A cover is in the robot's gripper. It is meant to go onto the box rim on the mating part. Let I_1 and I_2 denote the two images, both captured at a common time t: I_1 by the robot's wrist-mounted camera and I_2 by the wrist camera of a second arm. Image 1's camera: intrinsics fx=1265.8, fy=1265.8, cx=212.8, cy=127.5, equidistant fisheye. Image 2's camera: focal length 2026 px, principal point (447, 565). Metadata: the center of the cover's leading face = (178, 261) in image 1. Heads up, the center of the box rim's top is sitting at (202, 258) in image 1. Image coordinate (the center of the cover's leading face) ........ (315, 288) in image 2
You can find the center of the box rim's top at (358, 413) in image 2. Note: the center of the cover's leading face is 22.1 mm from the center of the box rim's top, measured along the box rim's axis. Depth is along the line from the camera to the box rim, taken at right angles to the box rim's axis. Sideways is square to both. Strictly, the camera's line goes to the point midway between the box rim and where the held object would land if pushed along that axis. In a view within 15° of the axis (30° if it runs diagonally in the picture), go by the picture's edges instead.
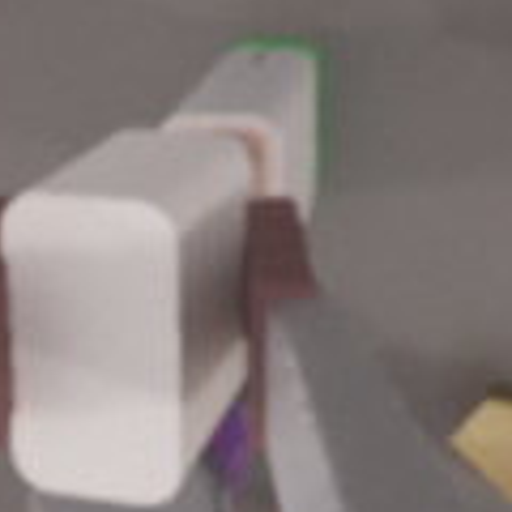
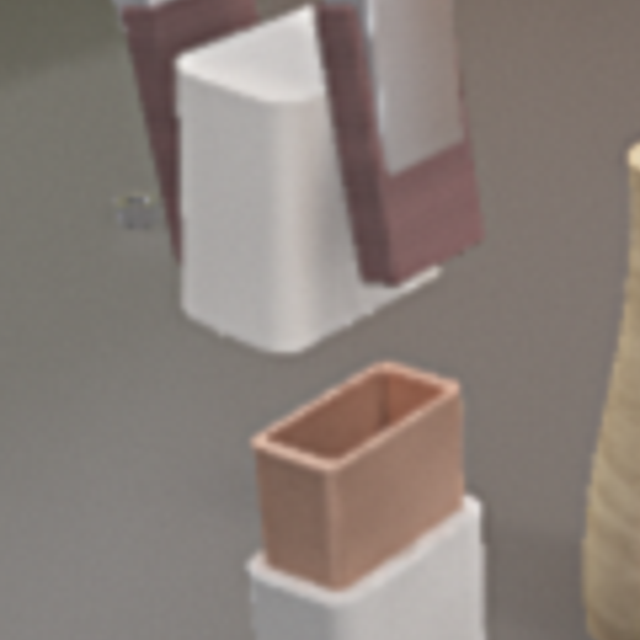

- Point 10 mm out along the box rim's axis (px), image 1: (191, 280)
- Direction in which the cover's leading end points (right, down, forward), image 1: [0.26, -0.20, 0.95]
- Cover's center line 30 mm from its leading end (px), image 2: (318, 79)
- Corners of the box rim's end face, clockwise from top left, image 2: (246, 442), (382, 361), (465, 385), (331, 471)
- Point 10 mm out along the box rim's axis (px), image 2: (354, 350)
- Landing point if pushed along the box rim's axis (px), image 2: (325, 431)
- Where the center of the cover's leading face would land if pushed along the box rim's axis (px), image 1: (204, 215)
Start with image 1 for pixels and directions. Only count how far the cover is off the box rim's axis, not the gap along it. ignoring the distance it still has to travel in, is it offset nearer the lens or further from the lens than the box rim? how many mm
nearer the lens, 6 mm
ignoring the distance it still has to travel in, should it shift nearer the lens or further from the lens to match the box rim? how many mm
further from the lens, 6 mm
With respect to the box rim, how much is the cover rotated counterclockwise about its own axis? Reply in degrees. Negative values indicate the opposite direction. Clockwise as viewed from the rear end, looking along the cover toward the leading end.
-1
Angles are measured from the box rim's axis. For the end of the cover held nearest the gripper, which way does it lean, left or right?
left
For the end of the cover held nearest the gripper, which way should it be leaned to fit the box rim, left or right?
right
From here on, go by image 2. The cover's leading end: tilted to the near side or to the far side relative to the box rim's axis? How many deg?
Far side, 4 degrees
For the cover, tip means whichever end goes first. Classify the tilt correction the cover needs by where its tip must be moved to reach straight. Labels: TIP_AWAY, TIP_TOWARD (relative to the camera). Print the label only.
TIP_TOWARD
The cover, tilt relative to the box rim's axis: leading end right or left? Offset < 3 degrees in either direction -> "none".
Left
